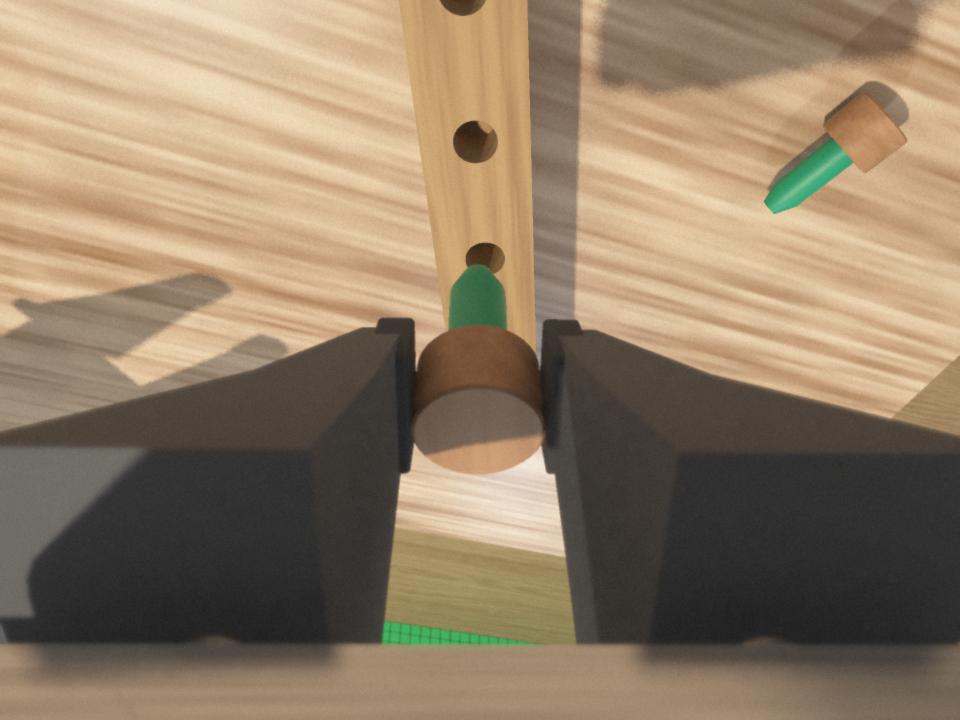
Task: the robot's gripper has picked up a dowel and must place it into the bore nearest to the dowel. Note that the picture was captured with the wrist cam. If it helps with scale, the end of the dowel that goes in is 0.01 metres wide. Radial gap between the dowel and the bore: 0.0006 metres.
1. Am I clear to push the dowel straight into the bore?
Yes. It's lined up and straight, so push it straight in.

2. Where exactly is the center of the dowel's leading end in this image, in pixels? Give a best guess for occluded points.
[477, 276]

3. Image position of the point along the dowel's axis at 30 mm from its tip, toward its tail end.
[478, 390]

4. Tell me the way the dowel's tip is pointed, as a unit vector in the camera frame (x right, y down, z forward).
[-0.01, -0.67, 0.74]

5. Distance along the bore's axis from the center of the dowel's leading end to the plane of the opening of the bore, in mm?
56.4 mm

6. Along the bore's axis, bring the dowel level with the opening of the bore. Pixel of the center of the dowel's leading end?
[476, 142]
